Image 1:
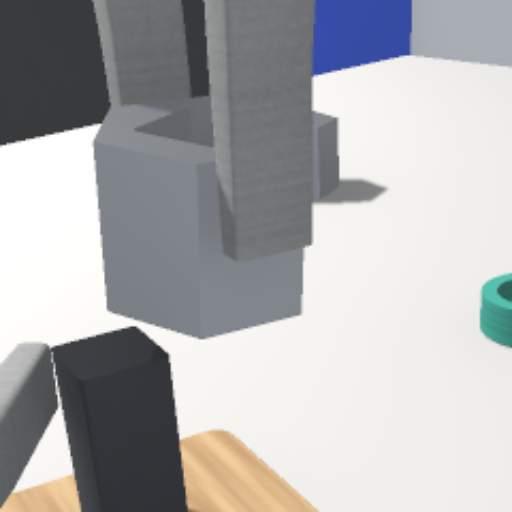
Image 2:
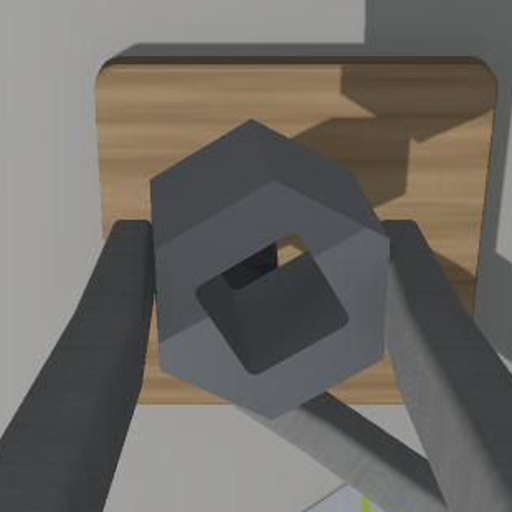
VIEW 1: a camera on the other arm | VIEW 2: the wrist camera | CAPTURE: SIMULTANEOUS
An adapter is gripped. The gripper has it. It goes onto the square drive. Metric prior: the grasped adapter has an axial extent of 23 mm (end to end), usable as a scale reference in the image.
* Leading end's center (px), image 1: [208, 290]
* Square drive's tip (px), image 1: [109, 351]
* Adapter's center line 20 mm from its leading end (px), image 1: [204, 146]
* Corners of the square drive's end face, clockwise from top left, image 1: [49, 347], [135, 325], [171, 356], [80, 381]
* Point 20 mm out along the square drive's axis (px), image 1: [87, 208]
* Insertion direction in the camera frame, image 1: [0.03, 0.88, 0.48]
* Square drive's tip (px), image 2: [232, 305]
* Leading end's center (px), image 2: [251, 228]
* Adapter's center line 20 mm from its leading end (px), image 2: [270, 296]
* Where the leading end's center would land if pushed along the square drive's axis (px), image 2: [250, 209]
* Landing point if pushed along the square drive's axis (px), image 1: [212, 332]
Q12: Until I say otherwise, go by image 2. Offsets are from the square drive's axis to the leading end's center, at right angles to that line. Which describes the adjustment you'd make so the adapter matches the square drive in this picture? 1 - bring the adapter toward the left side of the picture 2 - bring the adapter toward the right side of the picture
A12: 1
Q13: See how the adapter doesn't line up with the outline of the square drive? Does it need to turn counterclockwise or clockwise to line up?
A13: clockwise
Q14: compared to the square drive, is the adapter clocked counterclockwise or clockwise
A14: counterclockwise
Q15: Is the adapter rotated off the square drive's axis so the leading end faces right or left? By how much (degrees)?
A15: Left, 5°
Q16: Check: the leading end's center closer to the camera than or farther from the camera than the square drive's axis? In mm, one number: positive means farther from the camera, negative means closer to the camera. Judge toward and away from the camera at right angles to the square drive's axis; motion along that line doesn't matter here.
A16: -14
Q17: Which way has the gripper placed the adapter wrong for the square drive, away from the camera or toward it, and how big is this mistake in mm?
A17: Toward the camera, 14 mm.
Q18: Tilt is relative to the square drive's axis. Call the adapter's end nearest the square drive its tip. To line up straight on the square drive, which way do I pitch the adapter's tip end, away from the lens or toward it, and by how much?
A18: Toward the lens, 2°
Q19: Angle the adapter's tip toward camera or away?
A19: toward
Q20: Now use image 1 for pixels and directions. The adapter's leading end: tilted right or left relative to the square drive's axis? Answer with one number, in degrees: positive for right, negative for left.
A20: -3
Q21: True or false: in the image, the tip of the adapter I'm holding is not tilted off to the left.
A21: False
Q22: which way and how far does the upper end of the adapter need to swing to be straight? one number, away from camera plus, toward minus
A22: +4°
